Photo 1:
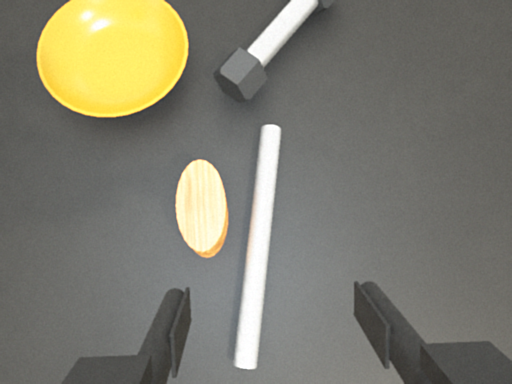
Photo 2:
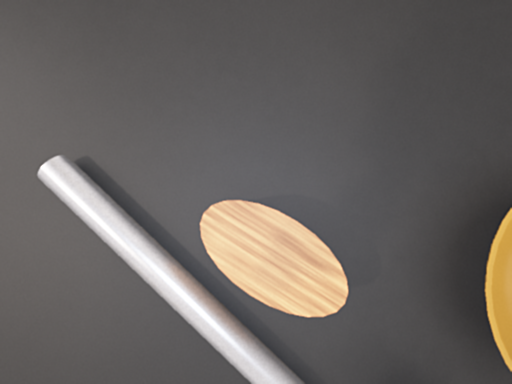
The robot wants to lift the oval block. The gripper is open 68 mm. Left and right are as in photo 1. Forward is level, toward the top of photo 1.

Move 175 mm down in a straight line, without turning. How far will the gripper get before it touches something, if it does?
All the way
